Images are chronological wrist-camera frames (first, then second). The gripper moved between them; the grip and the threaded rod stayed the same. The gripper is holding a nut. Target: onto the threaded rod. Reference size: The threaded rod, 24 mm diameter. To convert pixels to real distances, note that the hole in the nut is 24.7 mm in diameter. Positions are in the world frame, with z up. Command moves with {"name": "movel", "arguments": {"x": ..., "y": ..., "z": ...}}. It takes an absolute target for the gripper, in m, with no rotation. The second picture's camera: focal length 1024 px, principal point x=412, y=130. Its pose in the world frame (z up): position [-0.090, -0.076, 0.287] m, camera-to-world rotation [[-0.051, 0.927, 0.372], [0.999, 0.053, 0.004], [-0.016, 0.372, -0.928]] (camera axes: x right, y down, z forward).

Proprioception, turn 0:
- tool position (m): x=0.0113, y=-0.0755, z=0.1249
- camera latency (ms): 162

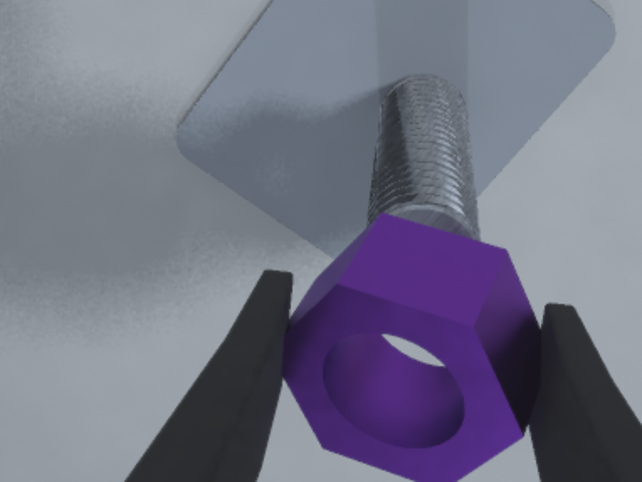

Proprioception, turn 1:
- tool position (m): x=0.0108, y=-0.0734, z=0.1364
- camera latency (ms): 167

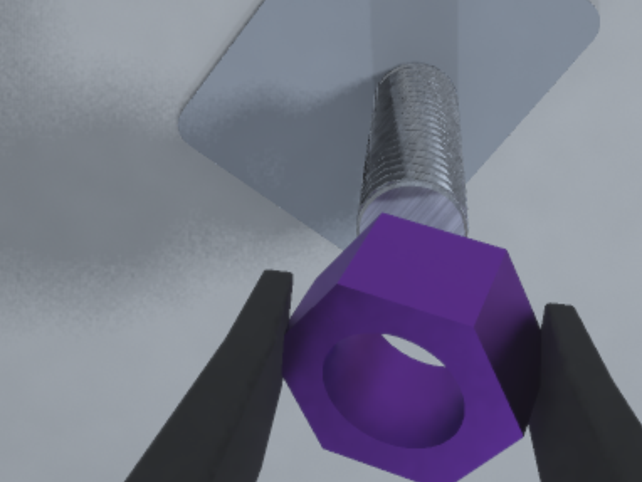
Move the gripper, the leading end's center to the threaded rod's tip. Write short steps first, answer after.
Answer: Now at x=0.0108, y=-0.0734, z=0.1364
Move by x=0.0000, y=-0.0039, z=-0.0302
x: 0.0108 + 0.0000 = 0.0108
y: -0.0734 - 0.0039 = -0.0773
z: 0.1364 - 0.0302 = 0.1062
So: {"name": "movel", "arguments": {"x": 0.0108, "y": -0.0773, "z": 0.1062}}

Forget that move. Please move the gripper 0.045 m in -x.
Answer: {"name": "movel", "arguments": {"x": -0.0342, "y": -0.0734, "z": 0.1364}}

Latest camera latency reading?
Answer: 167 ms
